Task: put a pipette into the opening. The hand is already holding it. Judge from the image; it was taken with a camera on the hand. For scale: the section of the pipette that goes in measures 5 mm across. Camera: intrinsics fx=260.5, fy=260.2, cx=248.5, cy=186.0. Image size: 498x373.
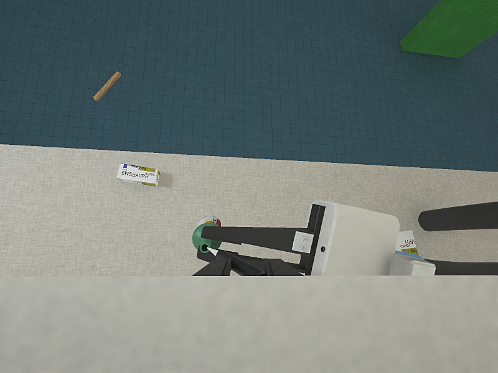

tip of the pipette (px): (207, 247)
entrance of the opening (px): (204, 247)
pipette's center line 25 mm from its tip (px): (220, 255)
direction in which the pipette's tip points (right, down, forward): [-0.49, 0.00, 0.87]
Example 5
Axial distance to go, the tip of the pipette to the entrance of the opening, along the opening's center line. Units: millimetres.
Hard to tell when looking along the axis: roughly 0 to 18 mm. A side view would settle it.
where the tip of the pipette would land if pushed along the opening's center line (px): (208, 244)
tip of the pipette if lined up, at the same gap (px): (203, 251)
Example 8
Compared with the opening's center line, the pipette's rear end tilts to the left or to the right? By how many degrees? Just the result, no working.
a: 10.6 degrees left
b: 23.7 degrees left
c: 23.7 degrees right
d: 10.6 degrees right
c
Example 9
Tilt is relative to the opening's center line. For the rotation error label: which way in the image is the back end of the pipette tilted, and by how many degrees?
Right, 23.7°
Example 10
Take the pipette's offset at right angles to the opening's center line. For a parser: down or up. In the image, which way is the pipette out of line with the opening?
up
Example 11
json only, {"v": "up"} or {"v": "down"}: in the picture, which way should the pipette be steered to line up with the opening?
{"v": "down"}
